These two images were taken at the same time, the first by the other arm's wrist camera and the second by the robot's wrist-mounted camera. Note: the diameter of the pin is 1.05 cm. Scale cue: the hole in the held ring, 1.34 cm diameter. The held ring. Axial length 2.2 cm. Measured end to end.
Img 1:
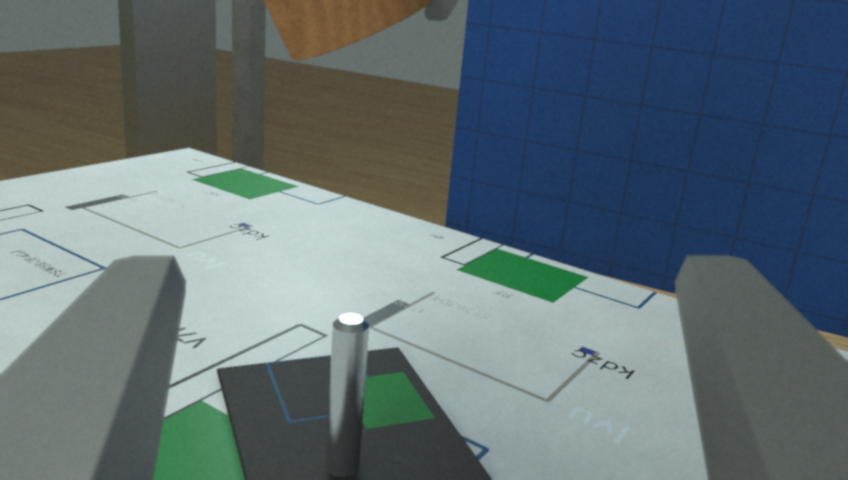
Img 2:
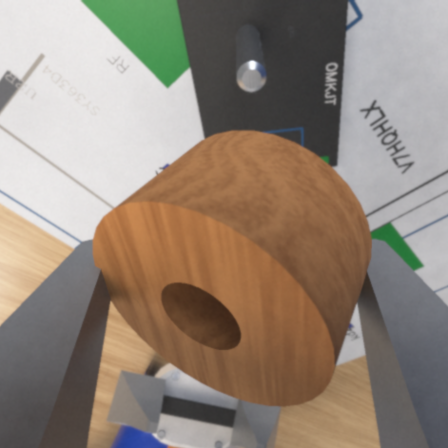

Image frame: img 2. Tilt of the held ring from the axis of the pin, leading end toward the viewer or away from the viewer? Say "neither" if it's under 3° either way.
away
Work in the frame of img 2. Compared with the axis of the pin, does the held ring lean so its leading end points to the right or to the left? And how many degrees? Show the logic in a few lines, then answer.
Leading end at (261, 231)
20 mm back along its center line: (205, 309)
If it were straight, that would be at (269, 325)
The difference has a component of 62.1 px to the left
At about 6.85 px/mm, that's 62.1 / 6.85 = 9.1 mm
Its tail end leans asin(9.1 / 20) = 27° that way, so its leading end points to the right
Final answer: right, 27°
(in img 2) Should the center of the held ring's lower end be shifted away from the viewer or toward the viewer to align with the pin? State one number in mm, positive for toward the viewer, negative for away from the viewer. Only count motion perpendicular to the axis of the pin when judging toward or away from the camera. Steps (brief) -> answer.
Img 2: leading end at (261, 231), pin at (251, 78)
Img 1: leading end at (363, 27), pin at (351, 318)
Let g be the gap along the axis, d the offset away from img 2's camera, and s the offset to the right in img 2
s ≈ -1.0 mm
In img 2 it looks 26.1 mm out along the axis: 0.34 g + 0.94 d + 0.01 s = 26.1
In img 1 it looks 72.1 mm out along the axis: 0.89 g - 0.43 d + 0.14 s = 72.1
Solving: g = 80.5 mm, d = -1.3 mm
Final answer: -1.3
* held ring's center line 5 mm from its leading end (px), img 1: (354, 8)
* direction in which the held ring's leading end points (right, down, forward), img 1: [0.37, 0.84, 0.40]
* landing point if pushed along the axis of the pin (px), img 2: (248, 74)
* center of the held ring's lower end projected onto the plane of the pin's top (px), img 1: (346, 316)
